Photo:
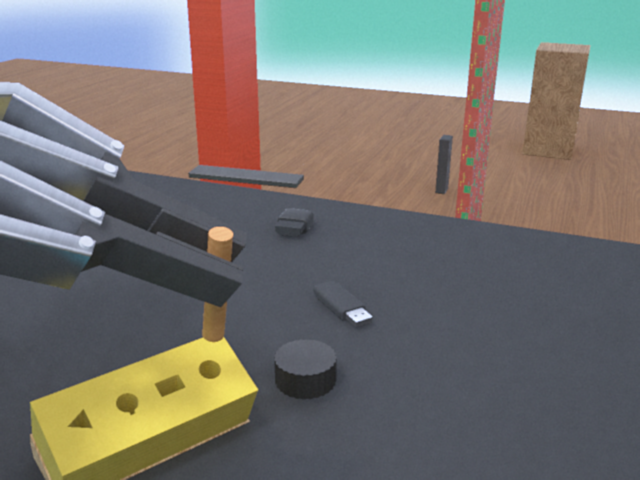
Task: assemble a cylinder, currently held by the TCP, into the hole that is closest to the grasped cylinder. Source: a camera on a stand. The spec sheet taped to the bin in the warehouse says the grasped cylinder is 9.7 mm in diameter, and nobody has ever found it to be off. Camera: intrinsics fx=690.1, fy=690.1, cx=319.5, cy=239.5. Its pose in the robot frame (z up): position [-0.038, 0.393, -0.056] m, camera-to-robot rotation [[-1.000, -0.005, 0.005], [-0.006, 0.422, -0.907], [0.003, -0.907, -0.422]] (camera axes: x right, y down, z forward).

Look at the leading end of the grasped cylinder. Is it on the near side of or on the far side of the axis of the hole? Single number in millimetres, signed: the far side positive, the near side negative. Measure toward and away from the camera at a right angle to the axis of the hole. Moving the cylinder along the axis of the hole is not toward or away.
1.8
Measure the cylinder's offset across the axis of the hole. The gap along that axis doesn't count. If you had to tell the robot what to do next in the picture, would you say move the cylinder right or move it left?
I'd say move it right.
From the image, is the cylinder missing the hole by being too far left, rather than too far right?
Yes
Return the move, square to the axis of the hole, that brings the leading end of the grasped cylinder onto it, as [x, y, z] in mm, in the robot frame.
[-2.0, 1.7, -1.2]
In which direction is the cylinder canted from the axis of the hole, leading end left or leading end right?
right
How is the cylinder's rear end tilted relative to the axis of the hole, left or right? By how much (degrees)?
7° left
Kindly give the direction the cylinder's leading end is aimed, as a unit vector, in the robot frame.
[0.14, -0.18, -0.97]
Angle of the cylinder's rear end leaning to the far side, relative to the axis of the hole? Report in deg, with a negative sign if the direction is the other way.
8
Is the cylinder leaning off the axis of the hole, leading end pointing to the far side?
no
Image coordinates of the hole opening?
[209, 369]
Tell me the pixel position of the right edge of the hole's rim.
[220, 371]
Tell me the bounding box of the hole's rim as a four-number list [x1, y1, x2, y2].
[198, 360, 221, 379]
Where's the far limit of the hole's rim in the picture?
[212, 360]
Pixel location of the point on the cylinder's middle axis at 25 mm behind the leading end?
[216, 292]
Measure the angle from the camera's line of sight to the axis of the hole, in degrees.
35
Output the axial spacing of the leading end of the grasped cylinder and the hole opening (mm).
24.3
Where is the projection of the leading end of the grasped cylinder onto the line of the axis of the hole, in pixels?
[217, 339]
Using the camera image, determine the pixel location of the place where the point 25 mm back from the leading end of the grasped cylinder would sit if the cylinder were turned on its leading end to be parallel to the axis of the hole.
[221, 299]
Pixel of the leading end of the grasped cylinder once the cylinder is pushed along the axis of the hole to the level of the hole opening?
[206, 365]
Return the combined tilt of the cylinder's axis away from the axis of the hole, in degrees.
11
